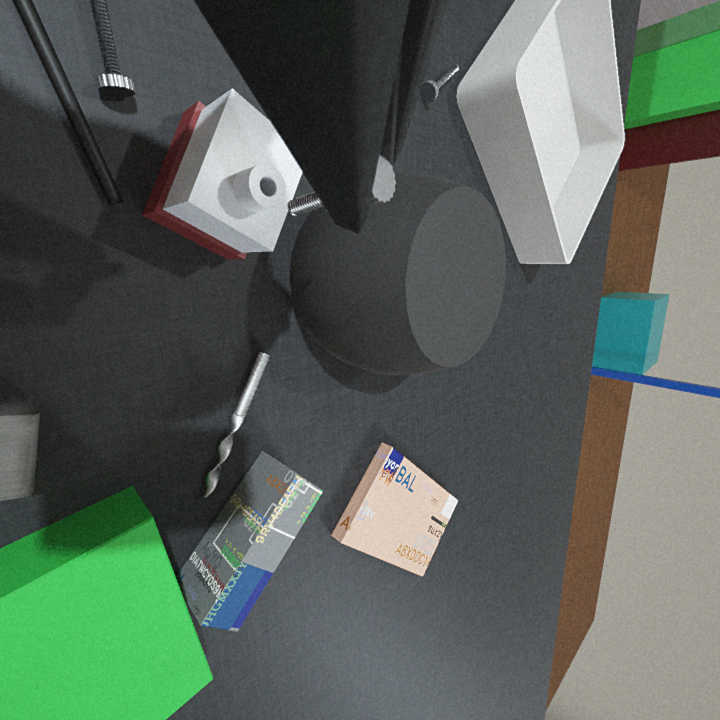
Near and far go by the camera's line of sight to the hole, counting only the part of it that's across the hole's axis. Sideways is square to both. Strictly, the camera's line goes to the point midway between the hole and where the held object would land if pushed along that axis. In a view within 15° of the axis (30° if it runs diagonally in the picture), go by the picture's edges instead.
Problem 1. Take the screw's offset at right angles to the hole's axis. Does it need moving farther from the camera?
Yes.
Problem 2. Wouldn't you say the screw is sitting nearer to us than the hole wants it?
Yes
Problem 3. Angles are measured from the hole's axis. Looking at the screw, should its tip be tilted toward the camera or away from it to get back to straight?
away
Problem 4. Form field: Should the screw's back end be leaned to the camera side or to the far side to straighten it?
The back end should be leaned 6° to the camera side.
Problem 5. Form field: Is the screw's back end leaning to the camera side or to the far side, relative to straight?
The back end leans 6° to the far side.
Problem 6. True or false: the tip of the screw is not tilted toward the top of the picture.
True
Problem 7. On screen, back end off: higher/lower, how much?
Higher, 5°
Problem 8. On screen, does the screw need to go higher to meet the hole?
Yes
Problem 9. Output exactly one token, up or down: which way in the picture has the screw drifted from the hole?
down
